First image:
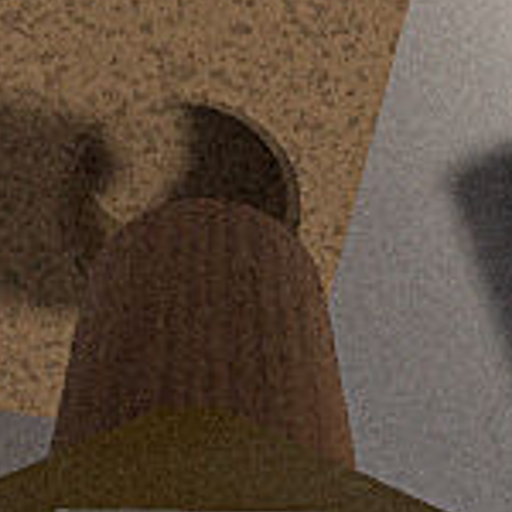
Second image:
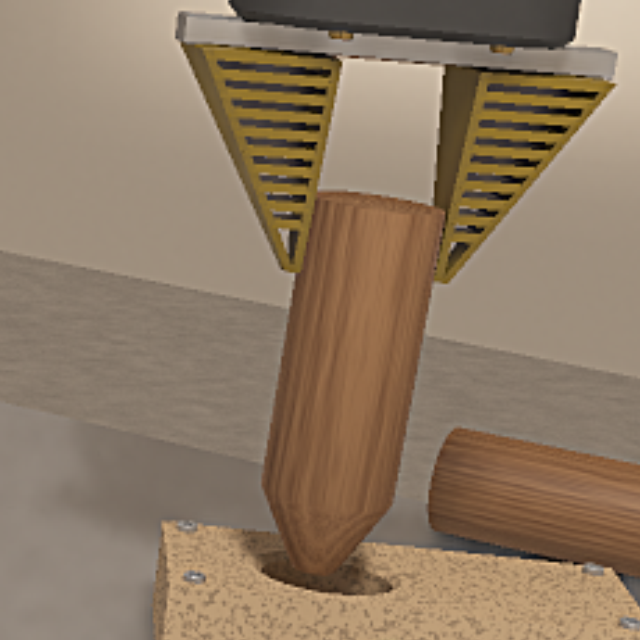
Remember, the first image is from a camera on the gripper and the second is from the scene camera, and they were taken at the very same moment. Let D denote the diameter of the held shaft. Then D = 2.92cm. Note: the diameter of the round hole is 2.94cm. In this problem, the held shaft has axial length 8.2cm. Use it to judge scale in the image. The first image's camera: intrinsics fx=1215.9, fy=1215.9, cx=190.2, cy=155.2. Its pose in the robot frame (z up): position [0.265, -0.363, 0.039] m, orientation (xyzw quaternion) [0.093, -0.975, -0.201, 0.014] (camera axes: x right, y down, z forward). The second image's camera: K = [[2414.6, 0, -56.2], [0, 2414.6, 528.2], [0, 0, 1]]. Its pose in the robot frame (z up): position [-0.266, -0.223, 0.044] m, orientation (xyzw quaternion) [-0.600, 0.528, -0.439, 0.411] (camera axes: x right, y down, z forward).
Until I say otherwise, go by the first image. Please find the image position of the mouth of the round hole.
(177, 210)
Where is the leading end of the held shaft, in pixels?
(204, 246)
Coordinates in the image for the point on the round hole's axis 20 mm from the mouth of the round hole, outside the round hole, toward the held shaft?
(174, 284)
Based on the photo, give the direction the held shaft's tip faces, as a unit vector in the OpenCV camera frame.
[0.02, -0.36, 0.93]
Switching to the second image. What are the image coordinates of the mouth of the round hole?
(327, 572)
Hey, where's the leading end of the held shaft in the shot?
(313, 568)
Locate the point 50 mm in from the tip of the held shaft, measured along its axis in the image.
(351, 348)
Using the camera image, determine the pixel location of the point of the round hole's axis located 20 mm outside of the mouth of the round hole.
(339, 486)
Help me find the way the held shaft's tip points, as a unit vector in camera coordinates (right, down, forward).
[-0.13, 0.96, 0.27]
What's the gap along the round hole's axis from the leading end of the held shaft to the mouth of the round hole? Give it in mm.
1.8 mm
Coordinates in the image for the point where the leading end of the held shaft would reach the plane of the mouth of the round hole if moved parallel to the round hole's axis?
(312, 576)
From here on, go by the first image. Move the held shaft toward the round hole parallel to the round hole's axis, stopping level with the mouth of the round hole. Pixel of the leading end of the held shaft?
(204, 240)
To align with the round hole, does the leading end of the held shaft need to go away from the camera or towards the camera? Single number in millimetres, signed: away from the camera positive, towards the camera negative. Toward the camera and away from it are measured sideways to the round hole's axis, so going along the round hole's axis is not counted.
-4.5
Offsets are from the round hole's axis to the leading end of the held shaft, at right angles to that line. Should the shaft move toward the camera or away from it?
toward
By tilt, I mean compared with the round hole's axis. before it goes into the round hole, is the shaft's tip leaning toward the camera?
no
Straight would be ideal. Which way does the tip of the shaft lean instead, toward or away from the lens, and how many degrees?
Away from the lens, 2°
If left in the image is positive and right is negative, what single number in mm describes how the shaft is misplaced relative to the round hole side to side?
-3.7 mm
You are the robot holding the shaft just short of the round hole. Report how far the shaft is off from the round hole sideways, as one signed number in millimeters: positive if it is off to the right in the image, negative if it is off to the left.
+3.7 mm
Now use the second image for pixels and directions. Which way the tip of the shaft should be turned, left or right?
It should be turned to the right.
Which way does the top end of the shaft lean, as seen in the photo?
Right
